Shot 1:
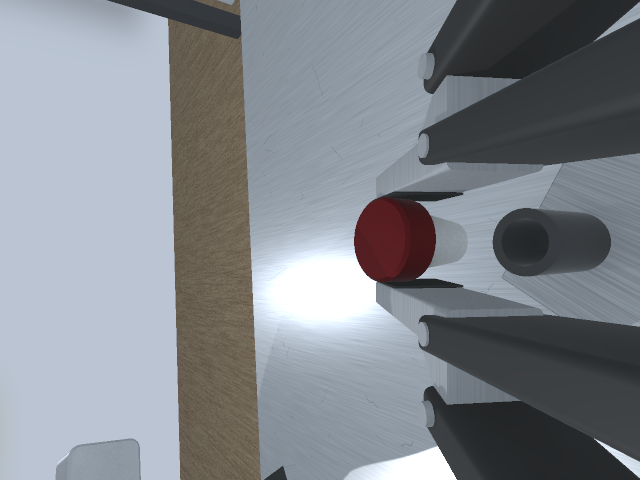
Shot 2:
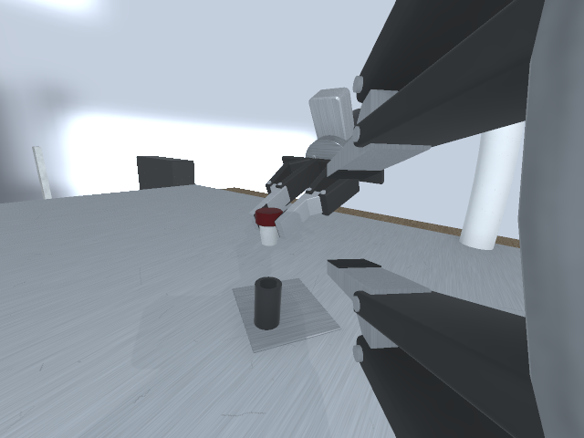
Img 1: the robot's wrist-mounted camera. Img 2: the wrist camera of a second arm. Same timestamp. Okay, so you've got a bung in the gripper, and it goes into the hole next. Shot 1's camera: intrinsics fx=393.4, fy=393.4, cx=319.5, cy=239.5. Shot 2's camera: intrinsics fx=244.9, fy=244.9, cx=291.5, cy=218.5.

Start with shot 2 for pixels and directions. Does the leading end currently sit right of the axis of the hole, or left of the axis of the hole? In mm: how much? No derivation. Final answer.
Left, 0.9 mm
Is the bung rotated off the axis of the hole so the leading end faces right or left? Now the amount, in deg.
Right, 2.6°
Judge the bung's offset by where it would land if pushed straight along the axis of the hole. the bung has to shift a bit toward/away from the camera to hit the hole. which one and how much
away, 0.8 mm
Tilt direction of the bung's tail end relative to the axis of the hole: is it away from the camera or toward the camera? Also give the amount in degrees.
Toward, 0.2°
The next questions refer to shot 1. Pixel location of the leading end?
(450, 242)
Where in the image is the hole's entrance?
(524, 242)
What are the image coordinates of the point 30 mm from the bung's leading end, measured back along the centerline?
(379, 239)
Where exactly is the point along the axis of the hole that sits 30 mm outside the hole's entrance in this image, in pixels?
(475, 242)
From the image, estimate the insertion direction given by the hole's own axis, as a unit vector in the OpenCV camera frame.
[0.83, 0.00, 0.55]
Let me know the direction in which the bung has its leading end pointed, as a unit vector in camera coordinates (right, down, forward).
[0.85, 0.03, 0.53]
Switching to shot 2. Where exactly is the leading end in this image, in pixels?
(269, 243)
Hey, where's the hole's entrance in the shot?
(268, 283)
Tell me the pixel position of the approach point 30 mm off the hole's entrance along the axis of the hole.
(269, 254)
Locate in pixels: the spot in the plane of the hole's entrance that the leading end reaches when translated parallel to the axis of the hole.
(267, 283)
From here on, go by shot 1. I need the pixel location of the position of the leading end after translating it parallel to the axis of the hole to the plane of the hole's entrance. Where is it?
(521, 241)
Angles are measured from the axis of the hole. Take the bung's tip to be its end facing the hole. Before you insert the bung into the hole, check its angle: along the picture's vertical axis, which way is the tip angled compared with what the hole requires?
Down
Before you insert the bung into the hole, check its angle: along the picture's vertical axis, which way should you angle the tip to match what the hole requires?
Up
